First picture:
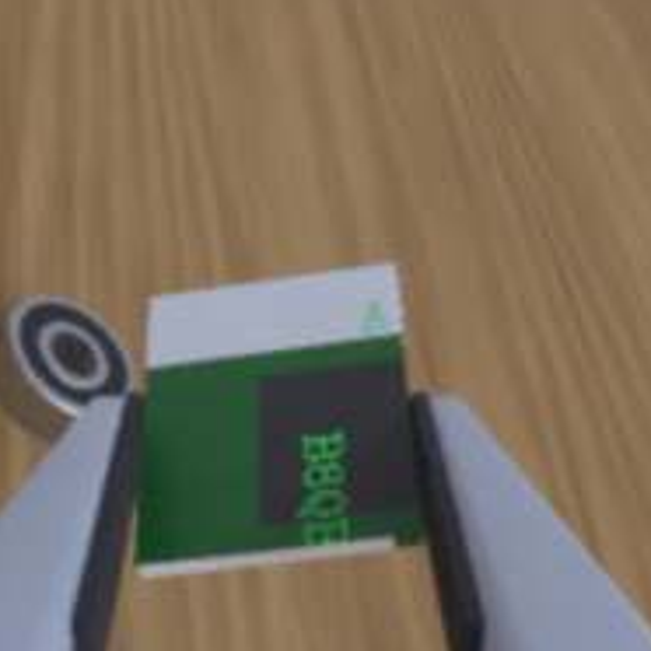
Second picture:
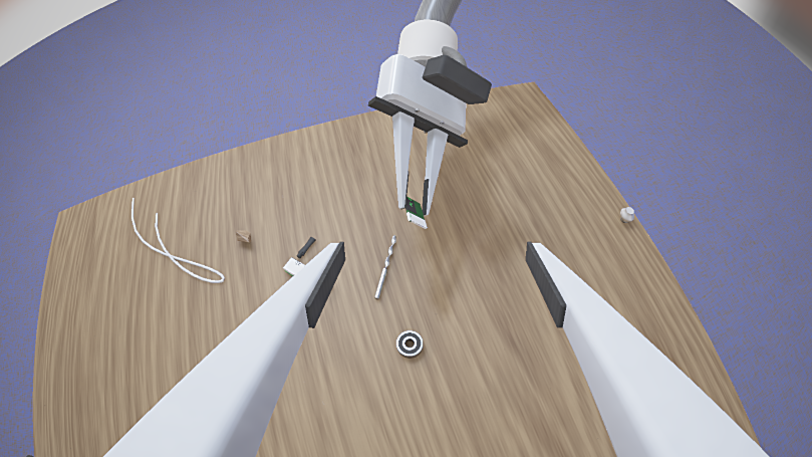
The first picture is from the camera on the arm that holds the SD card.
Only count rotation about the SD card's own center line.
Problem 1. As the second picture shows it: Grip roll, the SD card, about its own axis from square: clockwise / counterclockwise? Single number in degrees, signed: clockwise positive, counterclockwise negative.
+10
